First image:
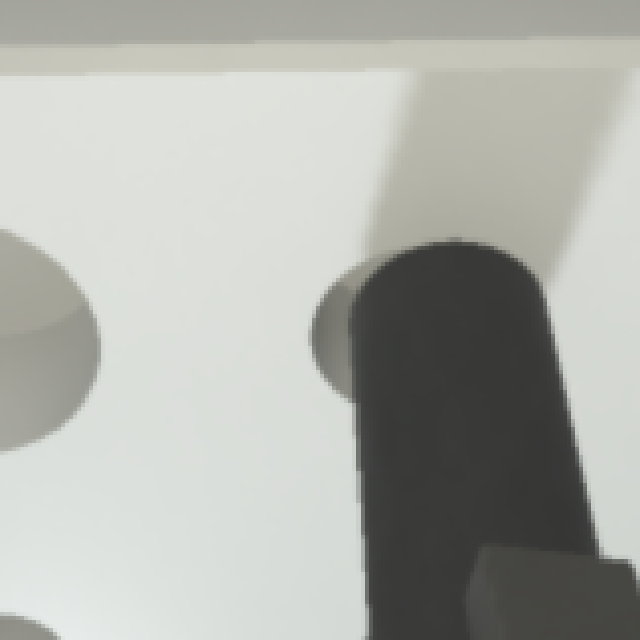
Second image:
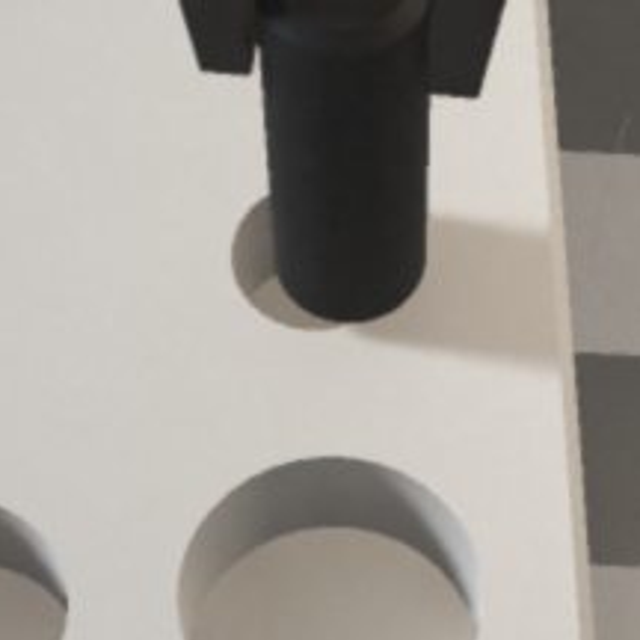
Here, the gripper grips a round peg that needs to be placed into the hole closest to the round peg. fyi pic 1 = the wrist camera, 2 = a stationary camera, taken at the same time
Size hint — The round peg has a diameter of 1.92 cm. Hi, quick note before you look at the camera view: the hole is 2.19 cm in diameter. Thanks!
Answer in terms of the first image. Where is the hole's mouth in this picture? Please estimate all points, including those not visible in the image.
x=419, y=336

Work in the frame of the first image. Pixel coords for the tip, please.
x=446, y=309

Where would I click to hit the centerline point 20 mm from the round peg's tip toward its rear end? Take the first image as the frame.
x=465, y=444

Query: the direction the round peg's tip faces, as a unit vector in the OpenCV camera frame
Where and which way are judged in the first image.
[0.00, -0.63, 0.78]

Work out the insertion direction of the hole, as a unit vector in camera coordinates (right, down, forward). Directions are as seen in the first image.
[0.00, -0.63, 0.78]

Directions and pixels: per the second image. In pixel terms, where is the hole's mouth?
x=316, y=254

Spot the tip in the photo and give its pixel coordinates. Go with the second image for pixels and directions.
x=350, y=264

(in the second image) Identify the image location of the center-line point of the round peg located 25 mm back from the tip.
x=347, y=157

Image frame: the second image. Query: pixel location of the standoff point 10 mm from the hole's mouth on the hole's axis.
x=314, y=213

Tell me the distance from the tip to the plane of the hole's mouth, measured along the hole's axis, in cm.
0.13

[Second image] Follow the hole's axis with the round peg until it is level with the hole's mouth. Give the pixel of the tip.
x=350, y=269

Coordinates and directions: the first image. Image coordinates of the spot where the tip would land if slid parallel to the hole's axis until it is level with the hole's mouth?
x=445, y=302

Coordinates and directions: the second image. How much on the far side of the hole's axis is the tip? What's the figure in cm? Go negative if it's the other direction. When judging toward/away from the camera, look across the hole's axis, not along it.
-0.23

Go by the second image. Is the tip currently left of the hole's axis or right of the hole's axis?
right

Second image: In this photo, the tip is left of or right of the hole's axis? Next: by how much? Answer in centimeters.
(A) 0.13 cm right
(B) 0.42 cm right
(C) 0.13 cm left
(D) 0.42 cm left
B
